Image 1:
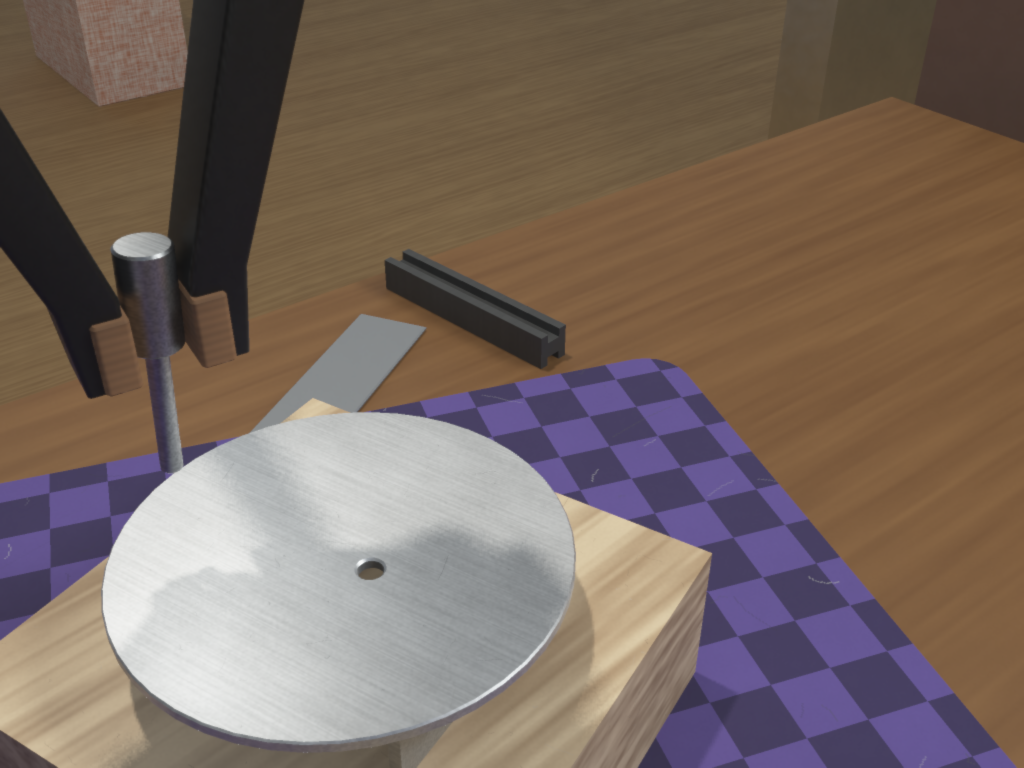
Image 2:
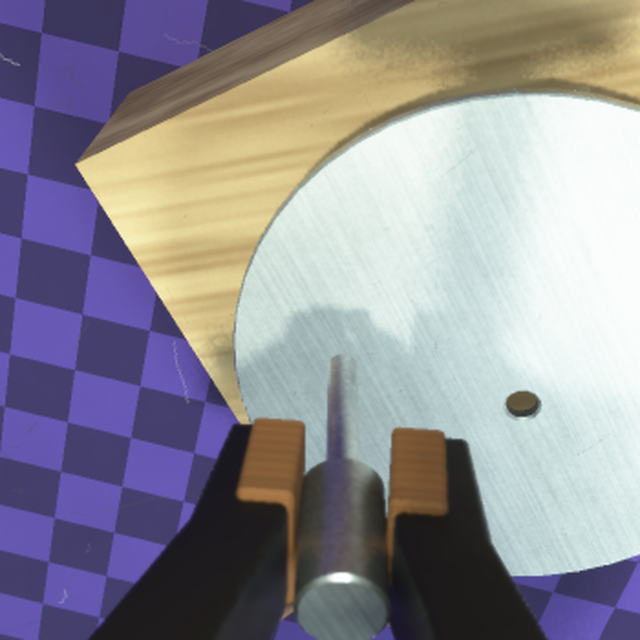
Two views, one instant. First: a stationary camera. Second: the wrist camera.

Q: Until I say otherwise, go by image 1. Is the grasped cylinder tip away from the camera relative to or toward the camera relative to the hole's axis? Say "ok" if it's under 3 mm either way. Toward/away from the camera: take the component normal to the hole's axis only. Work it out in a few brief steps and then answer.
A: Image 1: tip at (172, 468), hole at (370, 568)
Image 2: tip at (343, 364), hole at (522, 405)
Let g be the gap along the axis, d the offset away from image 1's camera, and s the offset to the right in image 1
s ≈ -36.4 mm
In image 1 it looks 24.4 mm out along the axis: 0.72 g + 0.69 d + 0.07 s = 24.4
In image 2 it looks -9.2 mm out along the axis: 0.58 g - 0.72 d + 0.38 s = -9.2
Solving: g = 24.6 mm, d = 13.4 mm
Answer: away

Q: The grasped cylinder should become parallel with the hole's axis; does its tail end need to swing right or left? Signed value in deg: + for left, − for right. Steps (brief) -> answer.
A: Tip at (172, 468)
50 mm back along its center line: (142, 244)
If it were straight, that would be at (124, 248)
The difference has a component of 18.2 px right
At about 5.9 px/mm, that's 18.2 / 5.9 = 3.1 mm
Its tail end leans asin(3.1 / 50) = 4° that way, so its tip points left
Answer: 4

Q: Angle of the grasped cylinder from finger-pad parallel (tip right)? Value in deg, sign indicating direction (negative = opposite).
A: -4

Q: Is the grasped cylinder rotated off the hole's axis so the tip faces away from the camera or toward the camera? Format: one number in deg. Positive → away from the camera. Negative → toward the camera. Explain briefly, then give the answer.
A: If it were straight, the grasped cylinder would be seen about 53° from end-on
It's seen about 53° from end-on
Its tail end leans 53 - 53 = 0°
Answer: 0
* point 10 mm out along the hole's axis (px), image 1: (367, 533)
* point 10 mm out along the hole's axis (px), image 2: (527, 439)
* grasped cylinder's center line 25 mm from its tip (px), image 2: (342, 469)
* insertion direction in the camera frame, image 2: [0.12, -0.47, 0.88]
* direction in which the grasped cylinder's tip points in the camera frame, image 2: [0.06, -0.47, 0.88]
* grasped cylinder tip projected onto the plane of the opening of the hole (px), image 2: (352, 286)
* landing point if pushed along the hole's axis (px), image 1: (191, 557)
